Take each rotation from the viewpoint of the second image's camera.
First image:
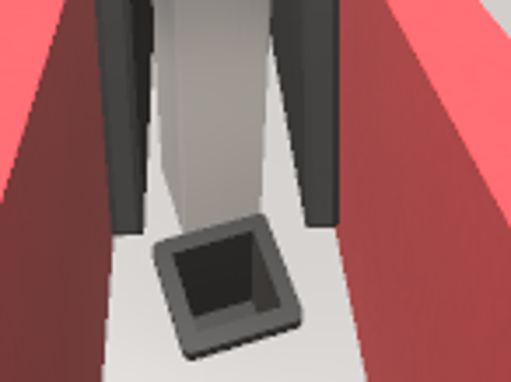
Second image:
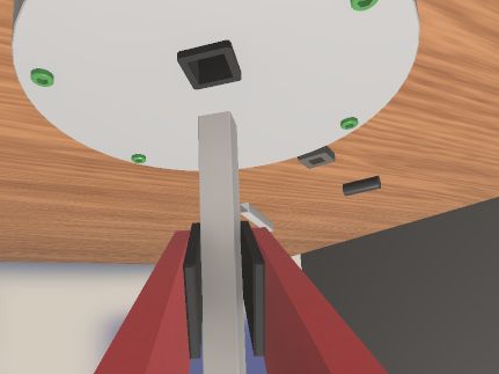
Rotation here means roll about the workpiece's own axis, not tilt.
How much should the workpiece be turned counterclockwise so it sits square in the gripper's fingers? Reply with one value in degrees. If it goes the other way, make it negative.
-15
